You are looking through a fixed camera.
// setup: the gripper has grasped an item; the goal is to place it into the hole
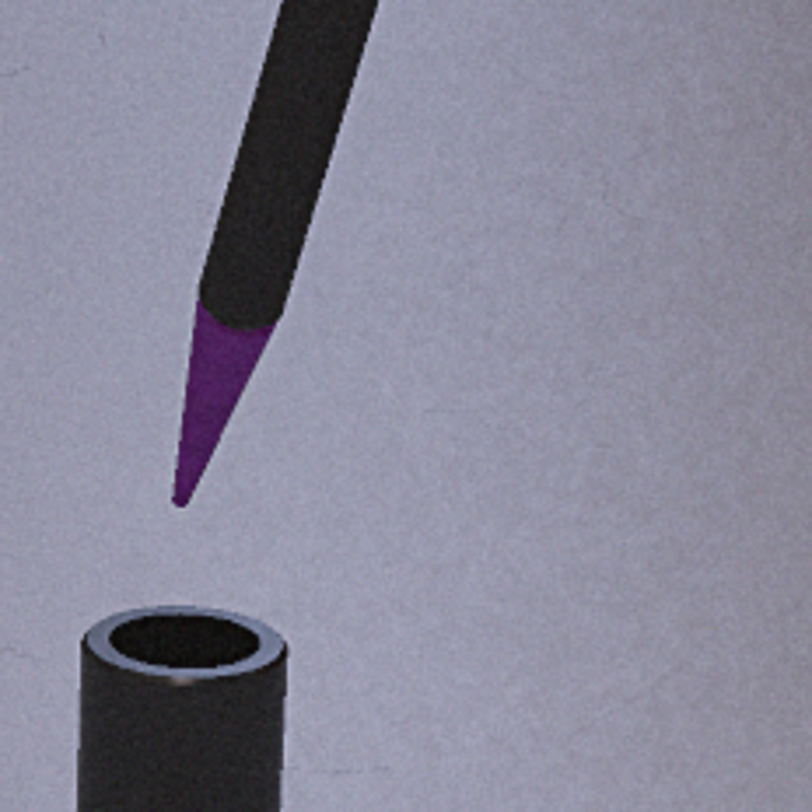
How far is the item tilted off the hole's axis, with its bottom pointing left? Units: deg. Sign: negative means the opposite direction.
11.8
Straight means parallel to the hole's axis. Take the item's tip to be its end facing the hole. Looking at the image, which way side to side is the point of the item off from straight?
Left
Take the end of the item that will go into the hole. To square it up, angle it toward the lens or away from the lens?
Toward the lens
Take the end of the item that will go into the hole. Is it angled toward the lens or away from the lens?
Away from the lens
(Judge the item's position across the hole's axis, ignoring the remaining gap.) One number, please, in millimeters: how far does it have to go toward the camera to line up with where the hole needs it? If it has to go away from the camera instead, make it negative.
+2 mm
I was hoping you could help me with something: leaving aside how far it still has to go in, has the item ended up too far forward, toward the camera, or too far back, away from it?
back
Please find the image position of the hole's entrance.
(184, 640)
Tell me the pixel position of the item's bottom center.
(179, 502)
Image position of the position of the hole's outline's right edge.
(261, 643)
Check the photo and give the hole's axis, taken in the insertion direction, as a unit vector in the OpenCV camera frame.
[-0.03, 0.92, 0.38]
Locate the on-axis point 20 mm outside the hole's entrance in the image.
(195, 371)
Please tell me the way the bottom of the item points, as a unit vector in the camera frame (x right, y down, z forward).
[-0.23, 0.75, 0.62]
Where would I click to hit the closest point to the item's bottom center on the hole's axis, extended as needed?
(189, 511)
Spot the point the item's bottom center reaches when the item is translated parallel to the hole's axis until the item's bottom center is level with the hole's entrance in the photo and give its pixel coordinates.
(174, 630)
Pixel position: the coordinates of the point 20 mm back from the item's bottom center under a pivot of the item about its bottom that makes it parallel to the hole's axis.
(189, 228)
